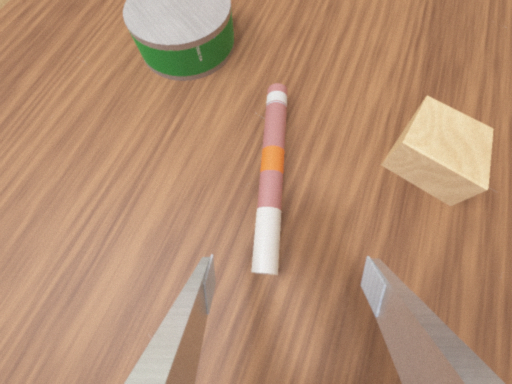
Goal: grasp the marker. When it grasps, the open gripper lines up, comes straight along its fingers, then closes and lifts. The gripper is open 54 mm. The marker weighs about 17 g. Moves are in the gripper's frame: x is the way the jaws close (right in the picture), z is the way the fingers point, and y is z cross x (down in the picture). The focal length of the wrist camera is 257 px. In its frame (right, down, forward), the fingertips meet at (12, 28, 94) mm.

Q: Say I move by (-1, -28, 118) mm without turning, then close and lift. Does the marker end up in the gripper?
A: Yes.

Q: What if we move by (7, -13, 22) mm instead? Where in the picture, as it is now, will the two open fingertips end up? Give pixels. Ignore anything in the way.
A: (238, 210) and (367, 211)

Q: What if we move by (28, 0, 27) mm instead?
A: (286, 229) and (405, 230)

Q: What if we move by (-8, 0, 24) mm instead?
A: (205, 233) and (326, 233)

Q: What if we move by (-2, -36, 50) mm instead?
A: (223, 141) and (334, 141)

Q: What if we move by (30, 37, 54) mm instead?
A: (282, 256) and (371, 257)

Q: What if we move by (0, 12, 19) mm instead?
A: (223, 261) and (343, 263)

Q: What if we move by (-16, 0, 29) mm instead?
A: (190, 226) and (305, 226)
